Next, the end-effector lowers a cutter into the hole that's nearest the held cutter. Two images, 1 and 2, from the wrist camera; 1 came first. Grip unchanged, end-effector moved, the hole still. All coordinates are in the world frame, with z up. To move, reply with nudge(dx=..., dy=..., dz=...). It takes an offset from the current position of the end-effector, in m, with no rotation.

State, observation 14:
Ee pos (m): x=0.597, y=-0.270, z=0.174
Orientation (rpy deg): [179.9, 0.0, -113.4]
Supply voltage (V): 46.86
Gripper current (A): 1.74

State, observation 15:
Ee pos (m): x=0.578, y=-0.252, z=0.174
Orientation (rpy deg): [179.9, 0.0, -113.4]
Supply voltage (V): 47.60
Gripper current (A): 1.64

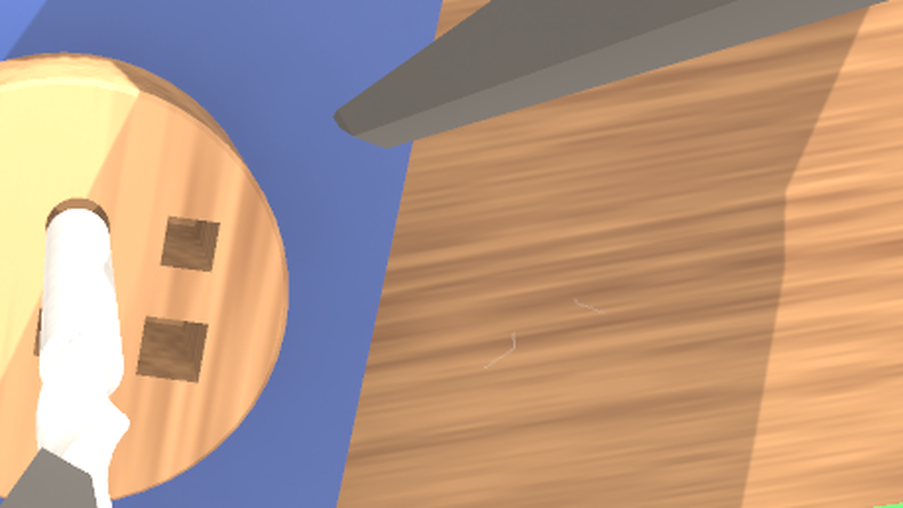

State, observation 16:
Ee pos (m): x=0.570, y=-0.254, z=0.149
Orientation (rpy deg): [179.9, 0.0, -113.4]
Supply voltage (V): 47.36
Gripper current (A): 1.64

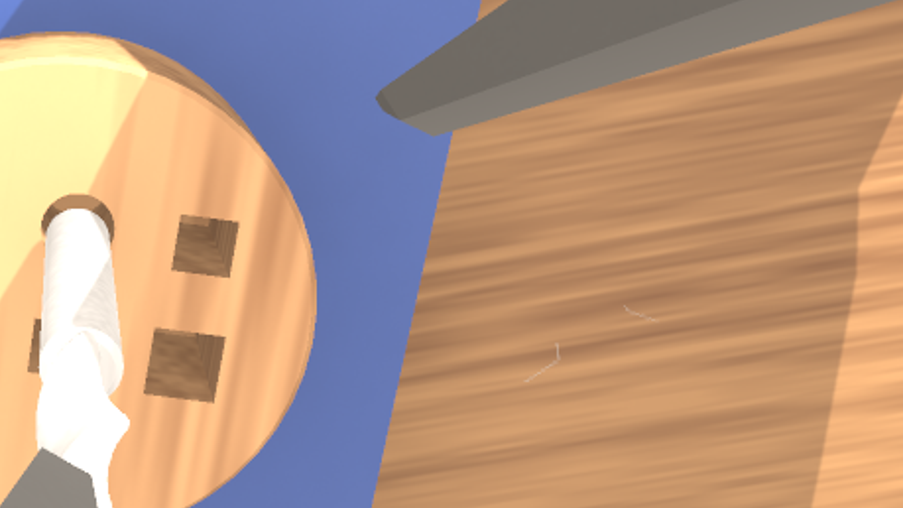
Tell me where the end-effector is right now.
x=0.570, y=-0.254, z=0.149
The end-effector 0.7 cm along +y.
nudge(dx=0.000, dy=0.007, dz=0.000)
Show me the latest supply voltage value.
47.36 V
